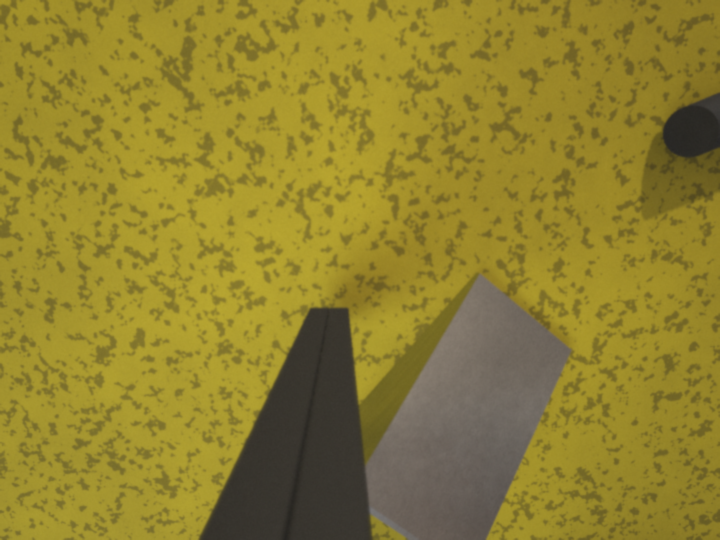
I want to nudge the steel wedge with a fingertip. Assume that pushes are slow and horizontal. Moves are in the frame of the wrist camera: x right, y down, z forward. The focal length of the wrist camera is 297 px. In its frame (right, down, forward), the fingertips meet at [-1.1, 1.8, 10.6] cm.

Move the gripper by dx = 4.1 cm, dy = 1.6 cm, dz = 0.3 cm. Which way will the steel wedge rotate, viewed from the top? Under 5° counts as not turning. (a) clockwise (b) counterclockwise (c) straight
a
